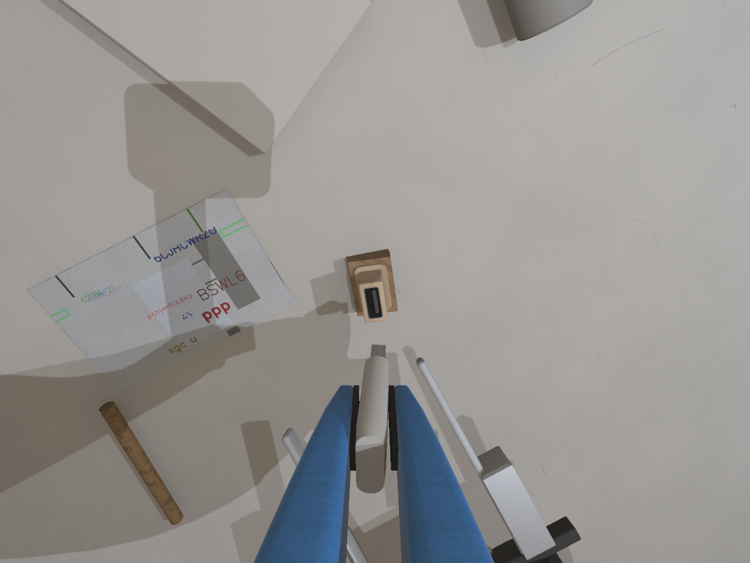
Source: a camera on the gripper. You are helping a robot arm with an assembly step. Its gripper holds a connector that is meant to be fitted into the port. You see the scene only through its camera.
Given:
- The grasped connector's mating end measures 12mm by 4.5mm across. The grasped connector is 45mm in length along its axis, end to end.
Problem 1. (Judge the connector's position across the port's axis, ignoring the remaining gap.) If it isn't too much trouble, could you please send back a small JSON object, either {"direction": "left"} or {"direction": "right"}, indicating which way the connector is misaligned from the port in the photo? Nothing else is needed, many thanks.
{"direction": "right"}

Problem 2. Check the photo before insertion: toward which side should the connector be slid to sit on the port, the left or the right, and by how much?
The left, 1.8 mm

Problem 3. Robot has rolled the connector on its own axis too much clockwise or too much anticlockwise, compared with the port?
clockwise

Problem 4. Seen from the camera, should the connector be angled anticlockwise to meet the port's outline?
Yes

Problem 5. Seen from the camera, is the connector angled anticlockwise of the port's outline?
No

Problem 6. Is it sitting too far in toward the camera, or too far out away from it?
Too far out away from it

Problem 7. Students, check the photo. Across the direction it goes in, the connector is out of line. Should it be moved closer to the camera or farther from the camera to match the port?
Closer

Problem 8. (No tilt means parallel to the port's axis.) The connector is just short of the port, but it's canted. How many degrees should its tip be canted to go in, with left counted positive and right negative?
+3°

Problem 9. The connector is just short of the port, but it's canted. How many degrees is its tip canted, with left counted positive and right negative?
-3°
